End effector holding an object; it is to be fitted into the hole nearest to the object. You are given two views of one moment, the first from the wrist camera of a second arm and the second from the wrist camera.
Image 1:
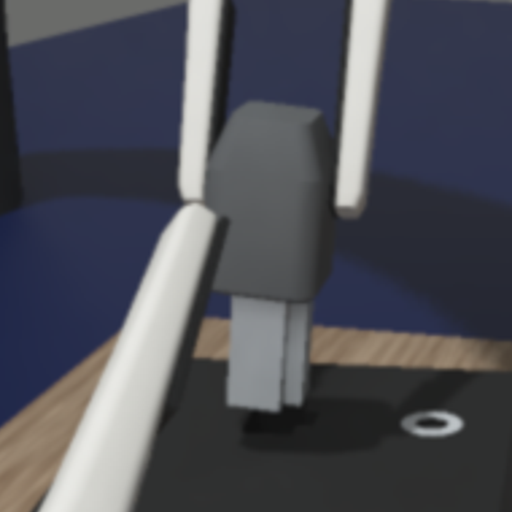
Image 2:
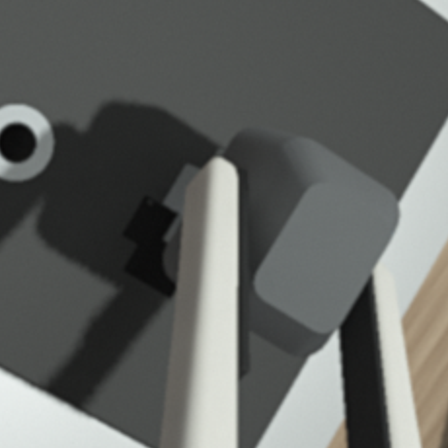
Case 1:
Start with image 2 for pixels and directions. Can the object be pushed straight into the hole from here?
No. Tilt the object's rear end 6° away from the camera, pivoting on its leading end. Shift the object 5 mm down in the image and 1 mm toward the camera. Then push it straight in.
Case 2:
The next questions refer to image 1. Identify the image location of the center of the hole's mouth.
(274, 416)
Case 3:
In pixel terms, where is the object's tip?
(262, 395)
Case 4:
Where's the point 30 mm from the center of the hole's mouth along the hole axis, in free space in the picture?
(264, 192)
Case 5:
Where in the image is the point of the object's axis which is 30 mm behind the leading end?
(275, 161)
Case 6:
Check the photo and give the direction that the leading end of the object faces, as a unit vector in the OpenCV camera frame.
[-0.12, 0.91, 0.40]
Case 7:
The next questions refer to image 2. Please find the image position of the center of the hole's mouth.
(173, 239)
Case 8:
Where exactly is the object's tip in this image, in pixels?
(215, 209)
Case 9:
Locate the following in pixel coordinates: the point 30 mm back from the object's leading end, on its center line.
(302, 248)
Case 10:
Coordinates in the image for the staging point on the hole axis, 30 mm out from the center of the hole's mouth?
(280, 285)
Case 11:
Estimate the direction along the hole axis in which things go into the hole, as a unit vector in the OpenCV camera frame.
[-0.37, -0.18, 0.91]
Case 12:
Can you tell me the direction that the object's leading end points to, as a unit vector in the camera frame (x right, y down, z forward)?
[-0.28, -0.17, 0.95]
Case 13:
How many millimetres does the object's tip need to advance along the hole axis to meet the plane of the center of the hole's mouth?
5 mm
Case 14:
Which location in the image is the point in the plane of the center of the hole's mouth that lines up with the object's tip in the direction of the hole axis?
(199, 203)
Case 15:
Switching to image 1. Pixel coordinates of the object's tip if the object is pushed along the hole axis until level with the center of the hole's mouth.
(263, 430)
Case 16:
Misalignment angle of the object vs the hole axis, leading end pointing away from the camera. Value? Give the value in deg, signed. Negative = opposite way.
-1
